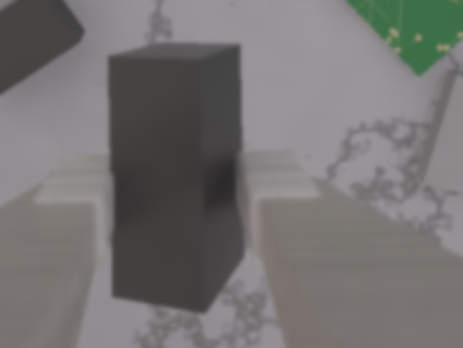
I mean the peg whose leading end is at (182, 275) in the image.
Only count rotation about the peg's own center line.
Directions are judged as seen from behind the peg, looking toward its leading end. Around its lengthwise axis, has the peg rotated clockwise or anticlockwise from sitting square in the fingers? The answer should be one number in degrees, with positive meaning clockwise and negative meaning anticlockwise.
22
